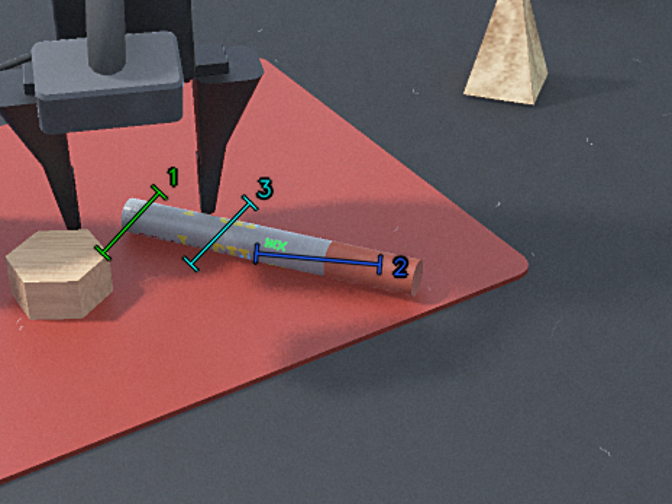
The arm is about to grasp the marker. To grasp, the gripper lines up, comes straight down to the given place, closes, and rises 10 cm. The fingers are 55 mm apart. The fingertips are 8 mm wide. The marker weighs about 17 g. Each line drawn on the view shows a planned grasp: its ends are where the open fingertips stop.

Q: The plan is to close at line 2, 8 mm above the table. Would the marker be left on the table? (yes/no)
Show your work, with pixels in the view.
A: Open fingertips: (256, 253) and (379, 264)
Way in: a finger hits the marker at (379, 254).
Answer: yes
